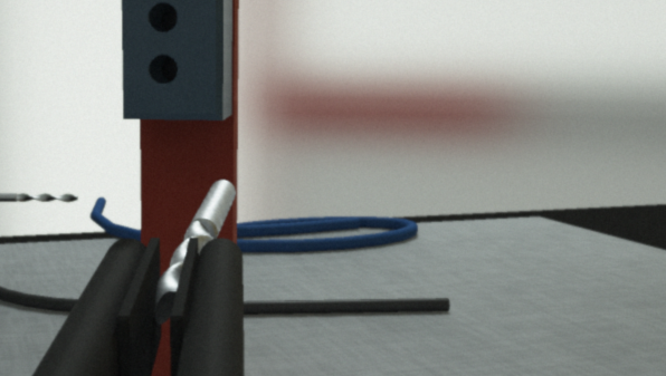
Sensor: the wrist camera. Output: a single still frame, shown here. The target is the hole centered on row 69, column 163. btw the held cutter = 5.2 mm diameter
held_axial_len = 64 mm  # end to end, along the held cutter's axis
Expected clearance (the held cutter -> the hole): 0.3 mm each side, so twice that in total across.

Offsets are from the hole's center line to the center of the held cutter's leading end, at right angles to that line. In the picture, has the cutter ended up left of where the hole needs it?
No
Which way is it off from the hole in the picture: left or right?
Right
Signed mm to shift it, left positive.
12 mm
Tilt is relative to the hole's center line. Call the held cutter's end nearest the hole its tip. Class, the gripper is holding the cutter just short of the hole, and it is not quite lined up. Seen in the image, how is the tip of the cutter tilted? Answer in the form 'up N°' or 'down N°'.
up 6.4°
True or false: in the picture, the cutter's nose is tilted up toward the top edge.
True
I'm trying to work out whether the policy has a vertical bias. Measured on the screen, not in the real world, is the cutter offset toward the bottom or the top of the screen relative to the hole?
Bottom
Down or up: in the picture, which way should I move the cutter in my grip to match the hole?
up
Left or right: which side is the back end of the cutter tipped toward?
Left
